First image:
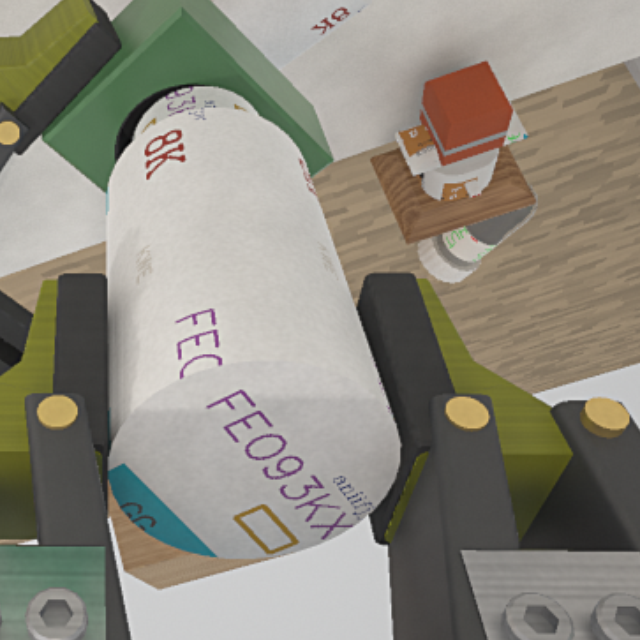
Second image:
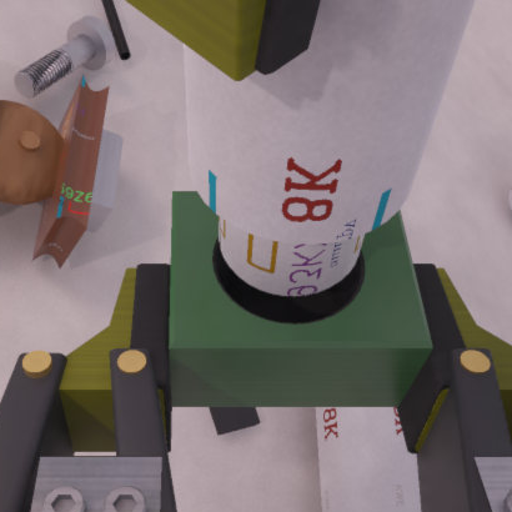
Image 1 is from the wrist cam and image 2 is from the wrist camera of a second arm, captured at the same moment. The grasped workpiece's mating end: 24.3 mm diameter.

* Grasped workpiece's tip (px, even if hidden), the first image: (197, 145)
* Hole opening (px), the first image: (186, 150)
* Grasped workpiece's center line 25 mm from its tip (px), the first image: (210, 218)
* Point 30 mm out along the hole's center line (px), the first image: (201, 244)
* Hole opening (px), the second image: (288, 260)
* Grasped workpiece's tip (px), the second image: (288, 242)
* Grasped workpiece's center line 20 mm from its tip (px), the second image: (300, 156)
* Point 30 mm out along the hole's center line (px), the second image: (315, 124)
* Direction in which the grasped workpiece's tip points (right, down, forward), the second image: [0.03, 0.57, 0.82]
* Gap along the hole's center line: 1.5 mm
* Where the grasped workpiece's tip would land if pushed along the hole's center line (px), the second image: (287, 248)
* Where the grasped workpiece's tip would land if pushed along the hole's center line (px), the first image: (197, 141)
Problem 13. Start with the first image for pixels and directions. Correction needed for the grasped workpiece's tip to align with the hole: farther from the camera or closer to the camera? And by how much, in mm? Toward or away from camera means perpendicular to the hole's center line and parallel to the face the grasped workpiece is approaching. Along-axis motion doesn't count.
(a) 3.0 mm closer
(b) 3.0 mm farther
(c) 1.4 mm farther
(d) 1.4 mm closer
c
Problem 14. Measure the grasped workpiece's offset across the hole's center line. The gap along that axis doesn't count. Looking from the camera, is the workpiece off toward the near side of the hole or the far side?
Near side
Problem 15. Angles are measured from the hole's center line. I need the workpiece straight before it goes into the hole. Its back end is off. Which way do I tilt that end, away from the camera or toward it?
Away from the camera.
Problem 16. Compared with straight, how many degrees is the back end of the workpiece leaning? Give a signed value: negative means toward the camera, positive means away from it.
-2°
